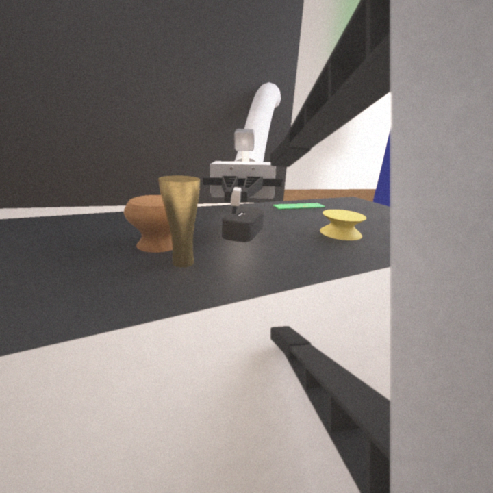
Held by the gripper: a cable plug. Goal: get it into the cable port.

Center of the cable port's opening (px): (240, 213)
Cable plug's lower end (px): (234, 211)
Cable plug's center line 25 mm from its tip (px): (236, 191)
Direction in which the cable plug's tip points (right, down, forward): [-0.14, 0.90, 0.41]
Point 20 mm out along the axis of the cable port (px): (241, 198)
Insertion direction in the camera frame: [-0.05, 0.92, 0.38]
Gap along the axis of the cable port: 6.6 mm
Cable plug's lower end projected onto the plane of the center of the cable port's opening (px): (234, 216)
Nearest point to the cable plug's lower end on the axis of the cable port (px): (240, 208)
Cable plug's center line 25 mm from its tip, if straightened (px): (235, 190)

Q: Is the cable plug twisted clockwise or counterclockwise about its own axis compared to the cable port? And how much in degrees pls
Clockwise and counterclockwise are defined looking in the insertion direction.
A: Unclear from this view: probably between 5 deg counterclockwise and 38 deg counterclockwise. A closer look or another angle would help.

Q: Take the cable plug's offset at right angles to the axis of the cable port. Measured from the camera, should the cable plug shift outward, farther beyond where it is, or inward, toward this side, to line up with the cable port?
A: Outward

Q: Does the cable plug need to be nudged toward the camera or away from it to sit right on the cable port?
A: Away from it

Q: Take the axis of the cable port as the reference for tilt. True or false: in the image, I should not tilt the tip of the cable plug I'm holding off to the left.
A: True

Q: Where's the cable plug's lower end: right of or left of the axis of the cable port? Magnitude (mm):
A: Left, 7.6 mm

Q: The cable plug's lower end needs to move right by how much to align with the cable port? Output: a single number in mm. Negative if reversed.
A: 7.6
